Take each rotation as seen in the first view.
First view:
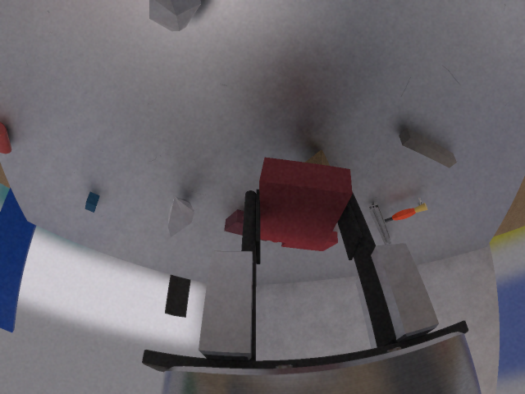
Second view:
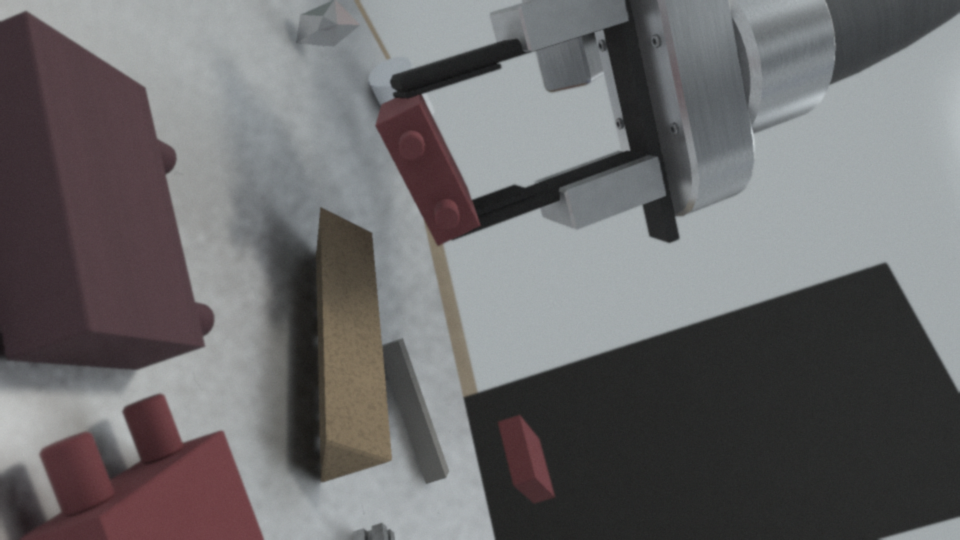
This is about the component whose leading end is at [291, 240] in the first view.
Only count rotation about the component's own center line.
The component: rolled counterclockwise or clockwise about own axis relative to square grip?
clockwise
